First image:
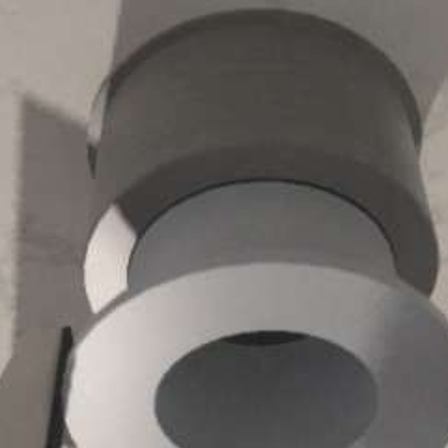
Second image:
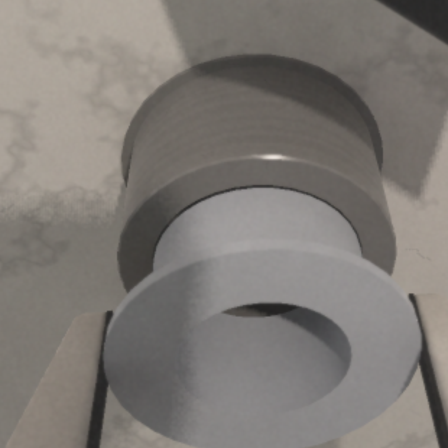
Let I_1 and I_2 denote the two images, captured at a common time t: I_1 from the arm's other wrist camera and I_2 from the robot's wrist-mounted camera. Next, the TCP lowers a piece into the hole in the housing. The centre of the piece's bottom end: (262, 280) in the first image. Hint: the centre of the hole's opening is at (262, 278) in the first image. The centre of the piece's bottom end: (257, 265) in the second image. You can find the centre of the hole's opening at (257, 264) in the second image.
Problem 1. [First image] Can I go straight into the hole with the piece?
Yes. It's lined up and straight, so push it straight in.
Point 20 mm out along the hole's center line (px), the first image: (268, 406)
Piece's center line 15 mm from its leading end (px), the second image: (262, 338)
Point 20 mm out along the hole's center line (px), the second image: (262, 363)
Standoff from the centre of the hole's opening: 0.4 mm
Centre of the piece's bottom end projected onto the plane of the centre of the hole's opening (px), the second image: (257, 264)
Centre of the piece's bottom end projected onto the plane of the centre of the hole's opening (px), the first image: (262, 278)
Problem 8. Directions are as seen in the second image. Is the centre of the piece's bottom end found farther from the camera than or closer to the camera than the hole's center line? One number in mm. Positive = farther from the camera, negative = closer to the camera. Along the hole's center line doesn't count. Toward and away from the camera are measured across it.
0.0
